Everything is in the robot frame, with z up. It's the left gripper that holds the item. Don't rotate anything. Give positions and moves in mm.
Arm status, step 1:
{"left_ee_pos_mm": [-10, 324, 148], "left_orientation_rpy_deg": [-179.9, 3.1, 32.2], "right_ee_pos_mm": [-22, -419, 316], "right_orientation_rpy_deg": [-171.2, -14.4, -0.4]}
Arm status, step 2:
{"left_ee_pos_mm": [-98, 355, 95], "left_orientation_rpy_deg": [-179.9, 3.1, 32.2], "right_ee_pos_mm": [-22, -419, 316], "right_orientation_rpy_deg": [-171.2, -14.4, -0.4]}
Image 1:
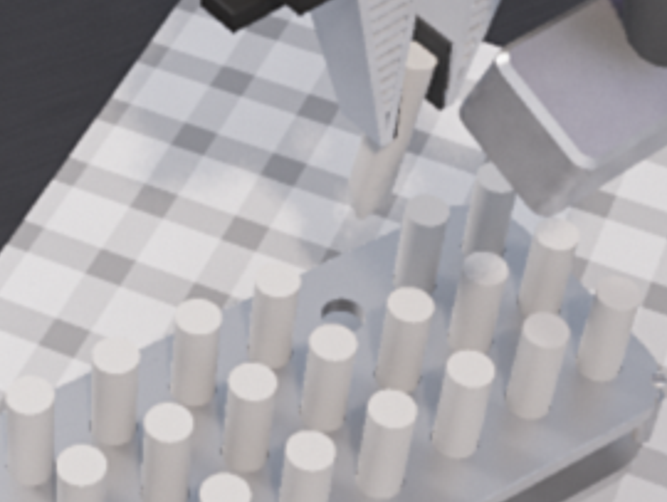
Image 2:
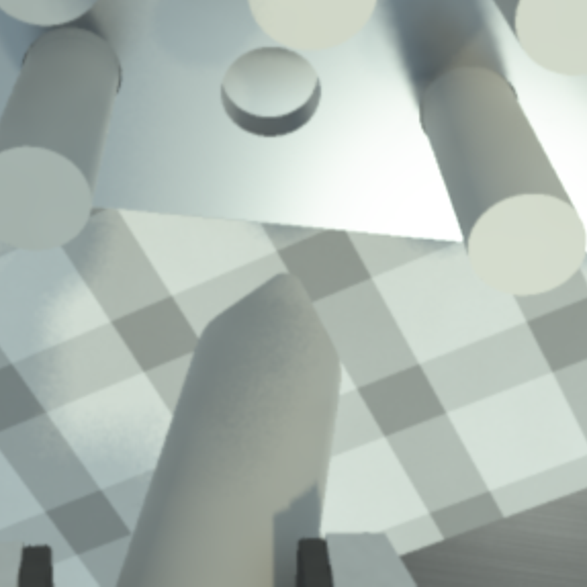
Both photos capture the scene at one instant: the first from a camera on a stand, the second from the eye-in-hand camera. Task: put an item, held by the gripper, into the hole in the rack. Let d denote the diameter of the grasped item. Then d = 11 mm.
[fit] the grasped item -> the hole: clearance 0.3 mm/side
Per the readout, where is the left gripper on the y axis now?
355 mm
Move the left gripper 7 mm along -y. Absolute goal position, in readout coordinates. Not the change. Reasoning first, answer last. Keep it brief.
Now at [-98, 355, 95]
Move by [0, -7, 0]
x: -98 + 0 = -98
y: 355 - 7 = 348
z: 95 + 0 = 95
Final answer: [-98, 348, 95]
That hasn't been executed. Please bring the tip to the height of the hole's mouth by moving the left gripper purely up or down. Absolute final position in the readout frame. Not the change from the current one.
[-98, 355, 58]
